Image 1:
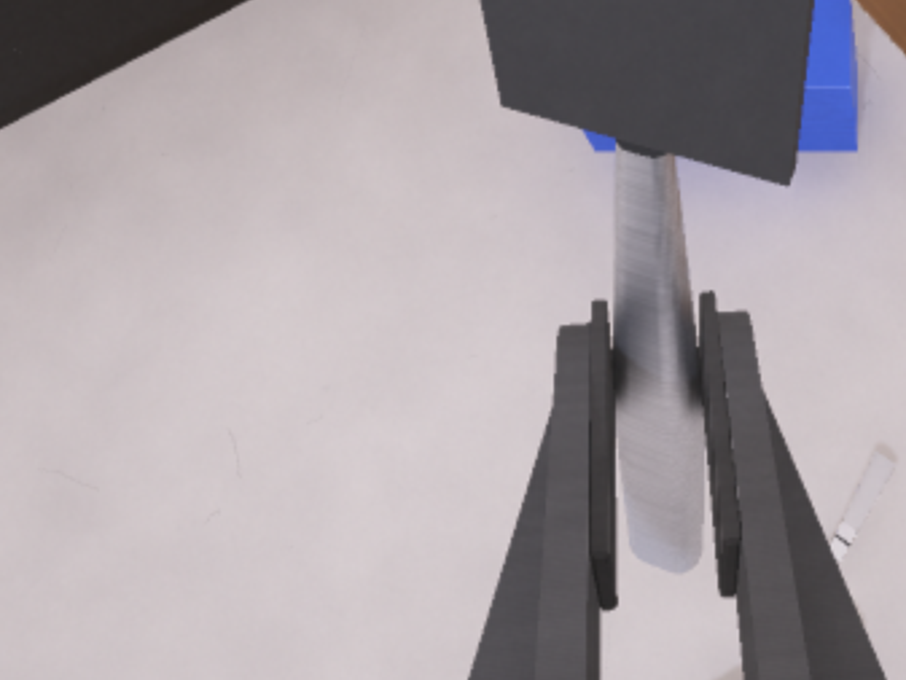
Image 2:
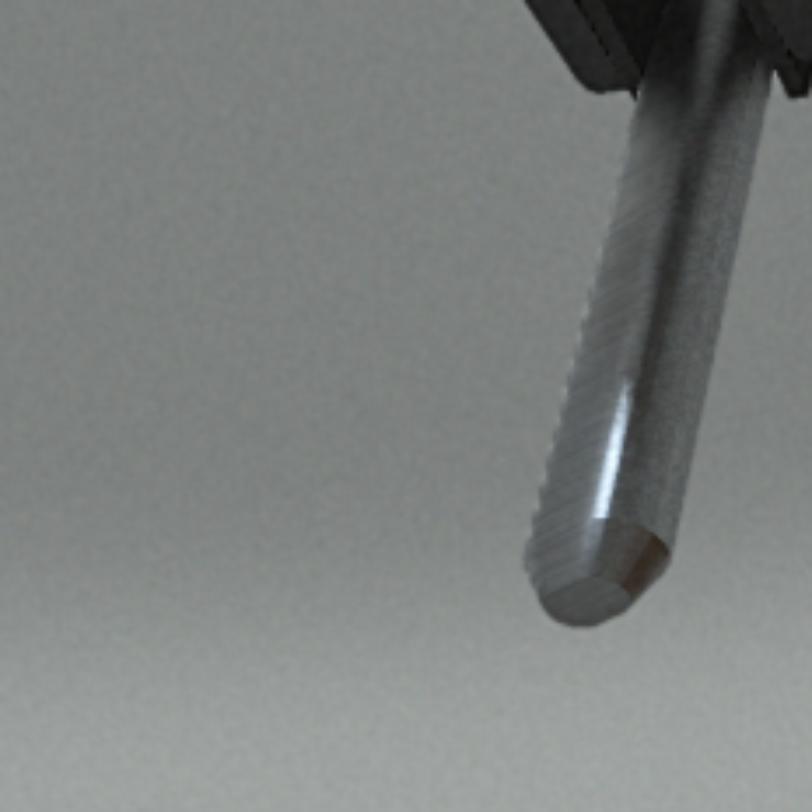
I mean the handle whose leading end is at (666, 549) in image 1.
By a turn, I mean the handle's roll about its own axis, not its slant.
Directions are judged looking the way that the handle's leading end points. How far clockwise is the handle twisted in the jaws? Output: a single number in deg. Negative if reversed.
24
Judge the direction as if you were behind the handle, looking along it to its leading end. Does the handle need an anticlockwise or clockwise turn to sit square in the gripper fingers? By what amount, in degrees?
24° anticlockwise
